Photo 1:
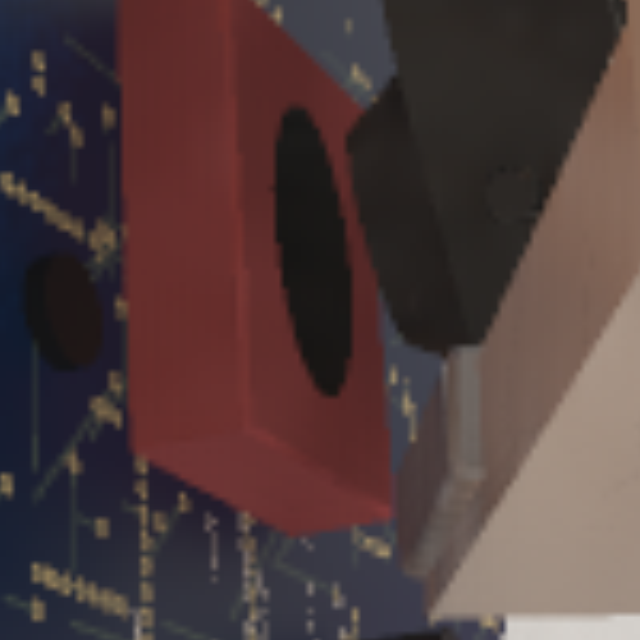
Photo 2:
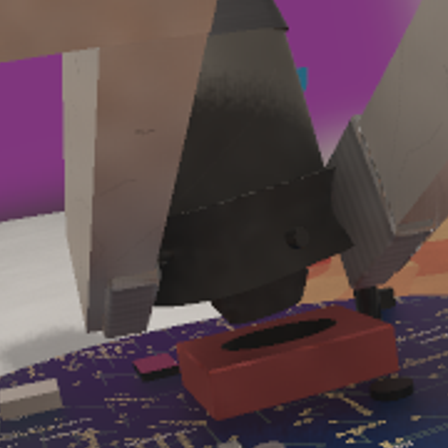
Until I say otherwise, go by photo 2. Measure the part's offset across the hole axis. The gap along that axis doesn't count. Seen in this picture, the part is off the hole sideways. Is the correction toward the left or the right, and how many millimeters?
Toward the right, 1.3 mm

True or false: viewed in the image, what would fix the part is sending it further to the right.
True

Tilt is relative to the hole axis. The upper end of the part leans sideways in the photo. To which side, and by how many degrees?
Left, 4.7°

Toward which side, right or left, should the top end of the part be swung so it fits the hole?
right

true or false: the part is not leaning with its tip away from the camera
true

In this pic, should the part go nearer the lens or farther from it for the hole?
Nearer

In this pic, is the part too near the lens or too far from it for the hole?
Too far
